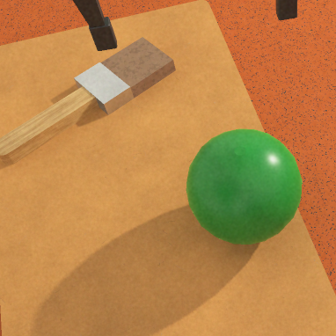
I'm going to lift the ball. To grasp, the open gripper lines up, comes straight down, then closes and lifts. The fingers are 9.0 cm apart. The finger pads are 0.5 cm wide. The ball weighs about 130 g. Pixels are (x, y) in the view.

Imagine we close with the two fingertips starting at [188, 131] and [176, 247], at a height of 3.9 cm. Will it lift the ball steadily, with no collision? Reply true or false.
false
